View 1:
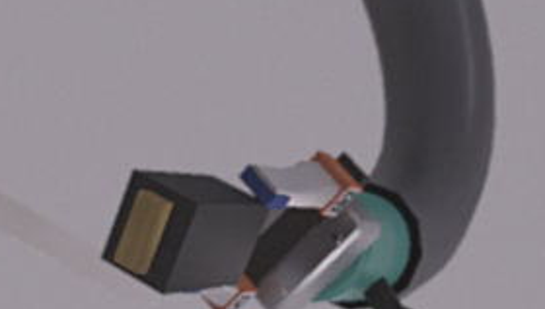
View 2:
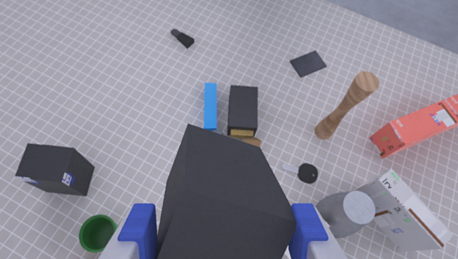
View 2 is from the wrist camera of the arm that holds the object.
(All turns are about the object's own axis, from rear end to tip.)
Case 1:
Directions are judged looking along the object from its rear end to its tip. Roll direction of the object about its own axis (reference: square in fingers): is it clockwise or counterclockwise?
Clockwise
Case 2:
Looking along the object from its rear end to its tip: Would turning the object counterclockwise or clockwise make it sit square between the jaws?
Counterclockwise
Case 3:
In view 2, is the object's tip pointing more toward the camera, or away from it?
Away
